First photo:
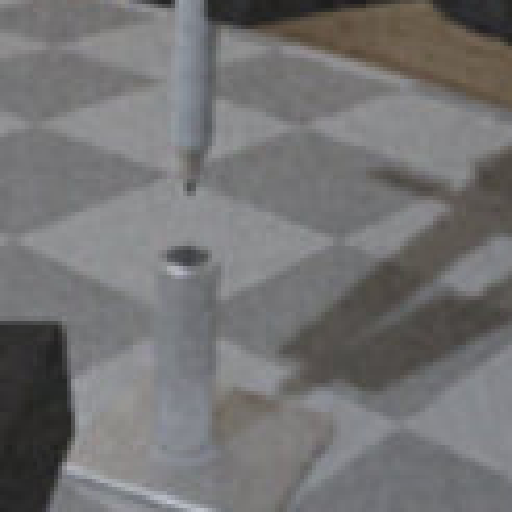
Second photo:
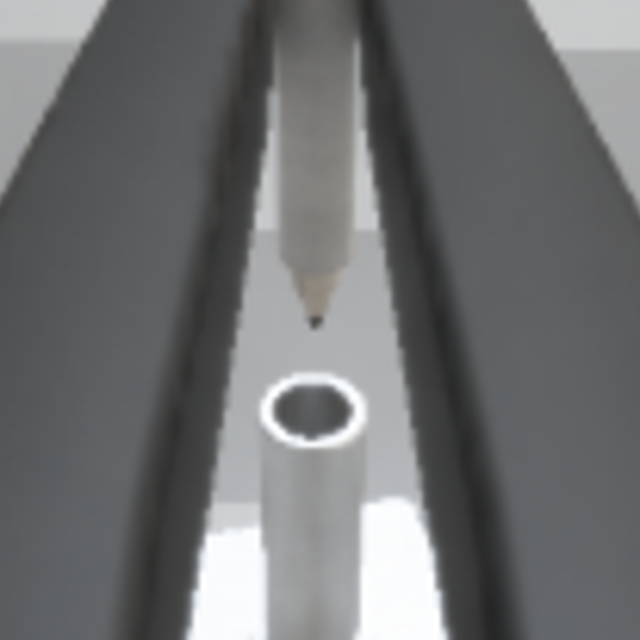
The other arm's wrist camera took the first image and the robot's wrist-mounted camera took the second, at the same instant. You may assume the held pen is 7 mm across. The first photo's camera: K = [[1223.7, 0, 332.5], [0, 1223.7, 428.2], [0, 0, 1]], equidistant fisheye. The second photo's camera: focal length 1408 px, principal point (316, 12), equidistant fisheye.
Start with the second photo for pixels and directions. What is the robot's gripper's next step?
It's lined up and straight, so slide it straight in.
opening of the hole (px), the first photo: (188, 256)
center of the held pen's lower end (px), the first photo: (190, 194)
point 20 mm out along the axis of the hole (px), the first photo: (192, 149)
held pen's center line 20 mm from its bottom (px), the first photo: (194, 82)
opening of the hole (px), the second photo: (312, 410)
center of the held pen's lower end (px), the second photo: (315, 327)
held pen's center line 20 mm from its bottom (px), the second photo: (315, 159)
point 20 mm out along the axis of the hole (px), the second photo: (312, 259)
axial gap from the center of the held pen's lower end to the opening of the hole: 12 mm
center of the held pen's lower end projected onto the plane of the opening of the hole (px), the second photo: (315, 411)
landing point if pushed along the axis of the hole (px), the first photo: (188, 255)

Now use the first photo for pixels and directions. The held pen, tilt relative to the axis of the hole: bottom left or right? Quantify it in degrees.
0°
